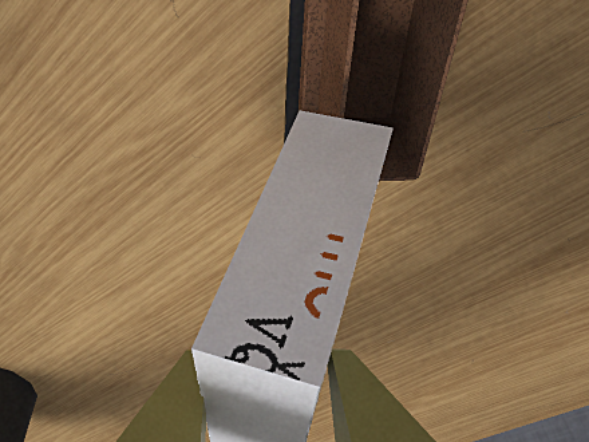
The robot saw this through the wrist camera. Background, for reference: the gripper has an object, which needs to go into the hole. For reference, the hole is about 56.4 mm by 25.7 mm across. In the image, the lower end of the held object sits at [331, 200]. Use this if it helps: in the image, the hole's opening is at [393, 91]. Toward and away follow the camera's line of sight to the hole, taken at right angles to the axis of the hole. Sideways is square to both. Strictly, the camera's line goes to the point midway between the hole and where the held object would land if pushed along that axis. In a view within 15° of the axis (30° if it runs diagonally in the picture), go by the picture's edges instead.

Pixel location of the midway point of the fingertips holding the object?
[268, 354]

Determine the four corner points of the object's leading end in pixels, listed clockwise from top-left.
[299, 109], [393, 127], [354, 268], [286, 251]

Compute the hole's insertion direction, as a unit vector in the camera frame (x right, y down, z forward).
[0.00, -0.74, 0.67]

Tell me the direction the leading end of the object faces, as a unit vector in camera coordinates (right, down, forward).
[0.33, -0.79, 0.52]

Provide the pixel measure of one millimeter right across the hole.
3.9

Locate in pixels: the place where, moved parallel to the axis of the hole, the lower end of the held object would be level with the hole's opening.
[323, 163]

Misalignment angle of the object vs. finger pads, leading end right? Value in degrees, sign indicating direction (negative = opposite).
19

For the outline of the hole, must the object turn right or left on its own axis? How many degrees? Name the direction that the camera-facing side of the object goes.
Left, 2 degrees

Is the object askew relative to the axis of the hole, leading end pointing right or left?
Right

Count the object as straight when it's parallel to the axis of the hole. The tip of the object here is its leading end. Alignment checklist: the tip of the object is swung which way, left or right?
right

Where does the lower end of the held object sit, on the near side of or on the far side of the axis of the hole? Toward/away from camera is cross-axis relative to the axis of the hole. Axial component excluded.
Far side

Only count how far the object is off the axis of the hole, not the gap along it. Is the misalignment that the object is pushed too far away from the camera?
Yes

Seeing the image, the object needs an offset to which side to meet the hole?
The right

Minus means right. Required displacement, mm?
-24.7 mm
